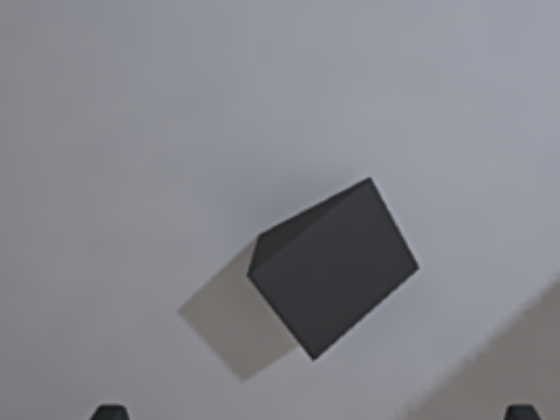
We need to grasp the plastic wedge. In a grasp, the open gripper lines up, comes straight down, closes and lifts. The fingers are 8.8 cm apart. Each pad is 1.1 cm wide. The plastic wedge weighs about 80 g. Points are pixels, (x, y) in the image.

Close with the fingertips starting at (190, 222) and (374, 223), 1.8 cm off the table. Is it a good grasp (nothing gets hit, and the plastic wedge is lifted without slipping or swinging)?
No
